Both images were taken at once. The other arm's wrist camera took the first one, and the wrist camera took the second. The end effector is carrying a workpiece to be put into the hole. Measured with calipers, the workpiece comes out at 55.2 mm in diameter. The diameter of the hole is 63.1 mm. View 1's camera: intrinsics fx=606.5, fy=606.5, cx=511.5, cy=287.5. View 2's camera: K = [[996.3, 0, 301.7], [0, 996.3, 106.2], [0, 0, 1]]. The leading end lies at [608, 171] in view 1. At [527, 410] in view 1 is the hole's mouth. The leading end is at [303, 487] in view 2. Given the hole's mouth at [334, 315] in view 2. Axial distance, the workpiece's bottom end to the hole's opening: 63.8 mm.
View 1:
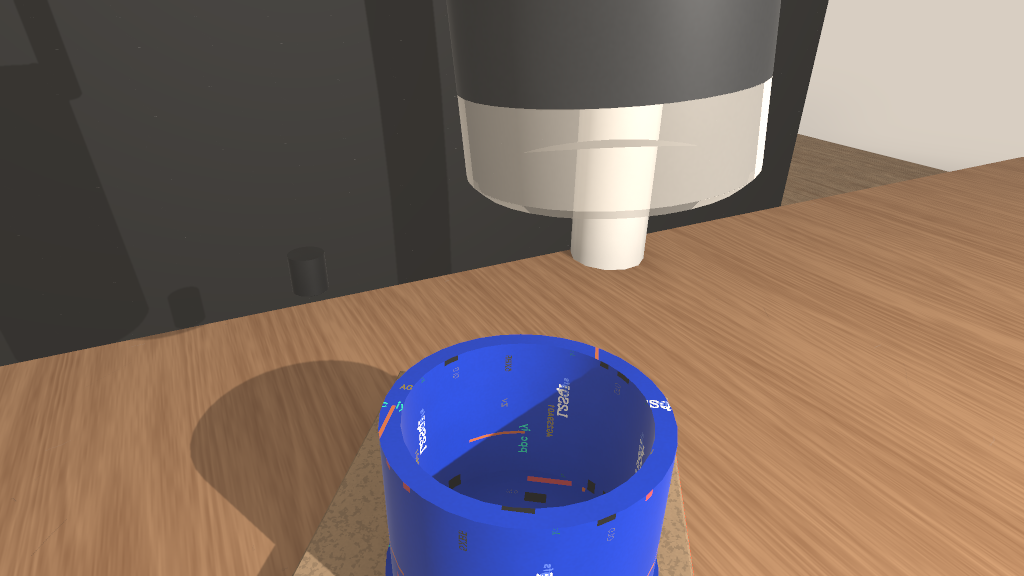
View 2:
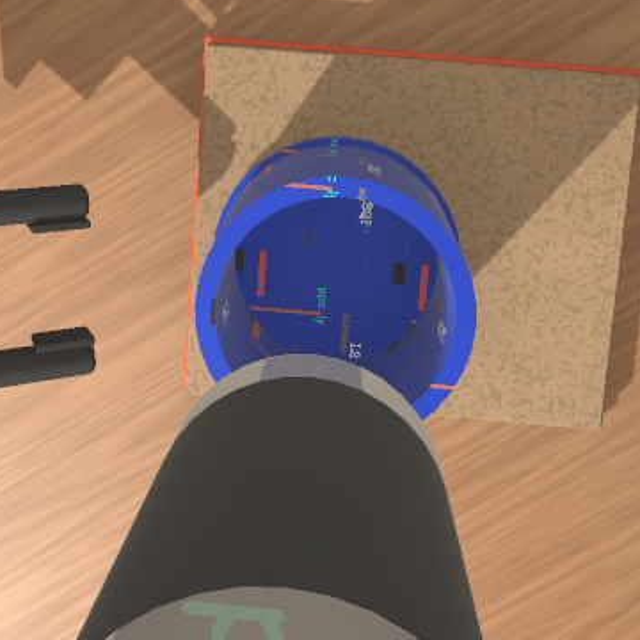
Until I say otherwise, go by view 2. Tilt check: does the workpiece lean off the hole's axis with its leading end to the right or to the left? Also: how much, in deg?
1° right

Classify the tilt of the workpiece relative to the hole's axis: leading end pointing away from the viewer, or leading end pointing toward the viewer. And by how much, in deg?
6° away

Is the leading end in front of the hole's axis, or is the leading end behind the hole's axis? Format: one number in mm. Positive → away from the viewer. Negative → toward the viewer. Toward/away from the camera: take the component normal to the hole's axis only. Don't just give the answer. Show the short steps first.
View 2: leading end at [303, 487], hole at [334, 315]
View 1: leading end at [608, 171], hole at [527, 410]
Let g be the gap along the axis, d the offset away from view 2's camera, and s the offset to the right in view 2
s ≈ -5.1 mm
In view 2 it looks 33.9 mm out along the axis: 0.32 g + 0.95 d + 0.03 s = 33.9
In view 1 it looks 46.2 mm out along the axis: 0.78 g - 0.04 d + 0.62 s = 46.2
Solving: g = 64.0 mm, d = 14.3 mm
=> 14.3

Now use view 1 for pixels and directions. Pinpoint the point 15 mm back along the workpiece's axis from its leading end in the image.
[608, 92]

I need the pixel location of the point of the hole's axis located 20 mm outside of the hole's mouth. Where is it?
[530, 343]

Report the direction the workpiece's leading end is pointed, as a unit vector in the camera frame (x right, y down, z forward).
[0.08, 0.89, 0.45]

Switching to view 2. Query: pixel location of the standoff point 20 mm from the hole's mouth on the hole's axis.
[334, 342]

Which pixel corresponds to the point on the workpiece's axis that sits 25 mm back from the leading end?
[297, 545]

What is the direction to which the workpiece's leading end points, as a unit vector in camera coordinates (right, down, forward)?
[0.04, -0.02, 1.00]

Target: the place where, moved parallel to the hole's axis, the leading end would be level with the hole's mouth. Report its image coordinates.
[312, 366]

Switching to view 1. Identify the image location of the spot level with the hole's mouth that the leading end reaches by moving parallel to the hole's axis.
[584, 429]
